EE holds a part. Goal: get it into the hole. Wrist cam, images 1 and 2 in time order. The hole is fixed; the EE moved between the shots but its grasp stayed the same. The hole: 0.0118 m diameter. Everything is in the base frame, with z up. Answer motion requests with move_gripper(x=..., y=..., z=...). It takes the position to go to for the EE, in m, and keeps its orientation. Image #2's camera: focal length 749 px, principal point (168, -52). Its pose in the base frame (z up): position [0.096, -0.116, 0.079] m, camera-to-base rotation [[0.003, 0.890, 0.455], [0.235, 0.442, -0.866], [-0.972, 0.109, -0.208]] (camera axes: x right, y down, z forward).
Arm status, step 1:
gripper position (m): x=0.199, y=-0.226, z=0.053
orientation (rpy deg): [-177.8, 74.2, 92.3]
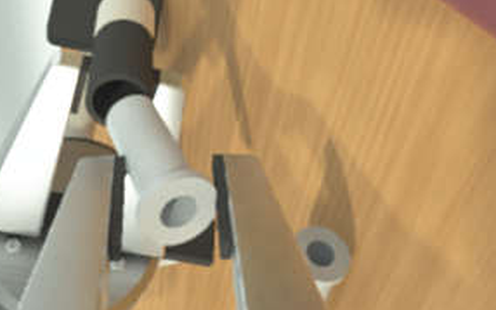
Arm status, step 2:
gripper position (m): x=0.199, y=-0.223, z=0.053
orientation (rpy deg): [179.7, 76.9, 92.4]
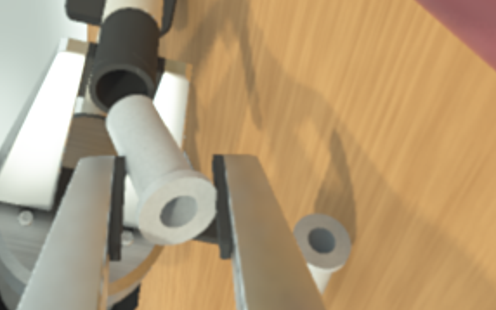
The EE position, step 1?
x=0.199, y=-0.226, z=0.053
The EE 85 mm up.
move_gripper(x=0.199, y=-0.223, z=0.138)
